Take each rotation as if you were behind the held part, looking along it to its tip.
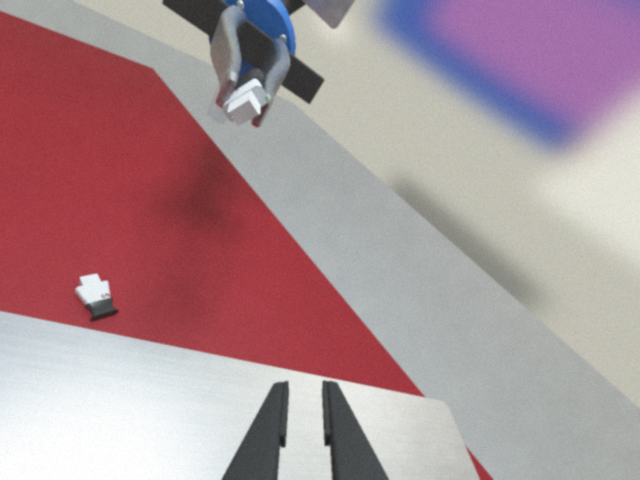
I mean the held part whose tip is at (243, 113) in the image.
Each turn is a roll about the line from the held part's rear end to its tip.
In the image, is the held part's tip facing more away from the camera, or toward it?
Toward
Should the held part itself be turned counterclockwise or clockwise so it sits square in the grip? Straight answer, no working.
Clockwise
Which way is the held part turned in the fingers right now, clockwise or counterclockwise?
Counterclockwise
